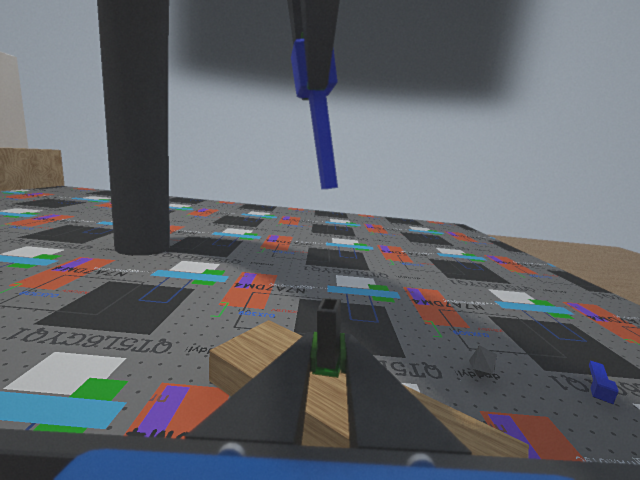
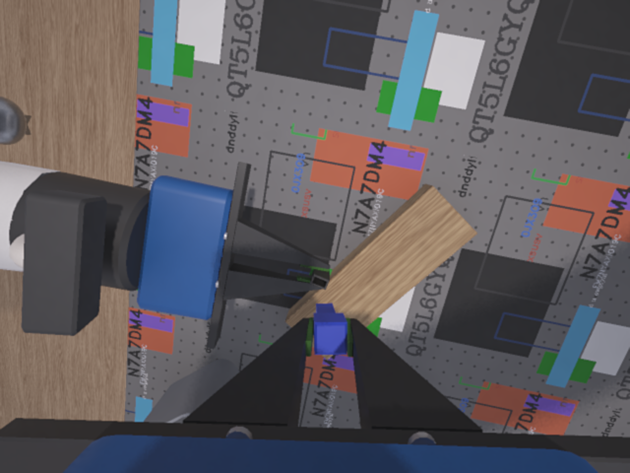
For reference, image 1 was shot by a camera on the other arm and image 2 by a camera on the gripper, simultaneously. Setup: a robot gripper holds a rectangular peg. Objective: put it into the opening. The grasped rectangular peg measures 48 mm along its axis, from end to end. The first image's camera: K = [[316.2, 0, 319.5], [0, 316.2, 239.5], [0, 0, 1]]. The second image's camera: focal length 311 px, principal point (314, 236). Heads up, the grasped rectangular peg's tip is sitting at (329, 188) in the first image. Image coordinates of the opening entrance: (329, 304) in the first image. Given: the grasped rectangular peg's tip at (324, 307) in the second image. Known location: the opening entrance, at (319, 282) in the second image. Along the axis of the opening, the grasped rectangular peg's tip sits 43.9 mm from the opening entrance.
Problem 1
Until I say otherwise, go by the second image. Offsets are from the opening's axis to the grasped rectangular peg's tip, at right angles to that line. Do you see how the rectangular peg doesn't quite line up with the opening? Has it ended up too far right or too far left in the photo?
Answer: It's ended up too far right.

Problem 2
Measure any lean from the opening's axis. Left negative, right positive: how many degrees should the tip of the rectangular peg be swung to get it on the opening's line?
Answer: 3°

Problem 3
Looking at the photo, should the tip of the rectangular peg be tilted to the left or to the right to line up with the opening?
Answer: To the right.

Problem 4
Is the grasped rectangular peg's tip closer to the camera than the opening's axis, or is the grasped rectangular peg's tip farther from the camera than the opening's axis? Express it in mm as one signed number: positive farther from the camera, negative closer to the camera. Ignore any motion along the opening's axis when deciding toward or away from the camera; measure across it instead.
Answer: 0

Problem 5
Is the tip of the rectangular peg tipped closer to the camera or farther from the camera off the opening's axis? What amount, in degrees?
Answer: Farther, 8 degrees

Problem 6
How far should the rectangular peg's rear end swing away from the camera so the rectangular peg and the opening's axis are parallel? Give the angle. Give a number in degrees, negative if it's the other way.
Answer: 8

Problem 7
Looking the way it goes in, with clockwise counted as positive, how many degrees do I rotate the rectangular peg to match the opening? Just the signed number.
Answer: +23

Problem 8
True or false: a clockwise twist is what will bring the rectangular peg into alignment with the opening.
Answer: True
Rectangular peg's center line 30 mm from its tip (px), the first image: (317, 102)
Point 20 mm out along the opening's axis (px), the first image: (329, 254)
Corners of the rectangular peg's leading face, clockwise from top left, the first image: (321, 189), (332, 187), (338, 187), (325, 189)
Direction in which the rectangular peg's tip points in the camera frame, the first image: [0.14, 0.97, 0.19]
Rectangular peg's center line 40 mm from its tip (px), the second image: (329, 332)
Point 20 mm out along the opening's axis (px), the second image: (318, 291)
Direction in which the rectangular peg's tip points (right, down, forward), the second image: [-0.02, -0.02, 1.00]
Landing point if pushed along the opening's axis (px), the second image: (325, 282)
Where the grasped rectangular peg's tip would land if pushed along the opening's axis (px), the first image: (328, 299)
